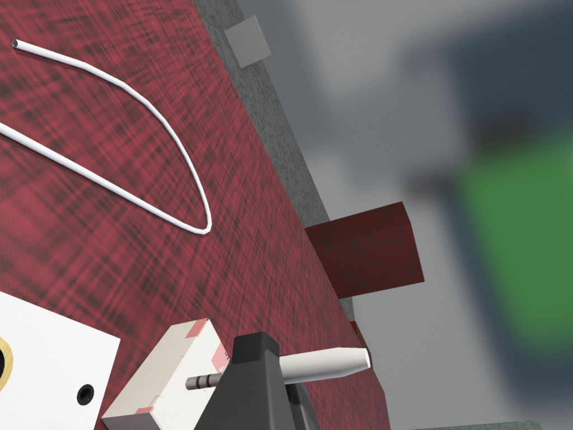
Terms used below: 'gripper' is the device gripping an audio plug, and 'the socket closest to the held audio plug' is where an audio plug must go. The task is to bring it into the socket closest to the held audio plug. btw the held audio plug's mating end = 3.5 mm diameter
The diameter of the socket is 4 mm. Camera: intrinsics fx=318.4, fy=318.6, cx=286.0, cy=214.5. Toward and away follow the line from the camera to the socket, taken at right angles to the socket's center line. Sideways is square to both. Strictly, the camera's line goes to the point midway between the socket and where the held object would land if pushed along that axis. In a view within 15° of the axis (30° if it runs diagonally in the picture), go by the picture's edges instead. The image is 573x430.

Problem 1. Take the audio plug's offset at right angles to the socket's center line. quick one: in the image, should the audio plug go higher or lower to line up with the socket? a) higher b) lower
a
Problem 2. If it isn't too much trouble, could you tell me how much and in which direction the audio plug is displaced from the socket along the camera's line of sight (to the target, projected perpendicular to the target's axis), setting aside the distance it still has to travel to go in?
1.7 mm away from the camera
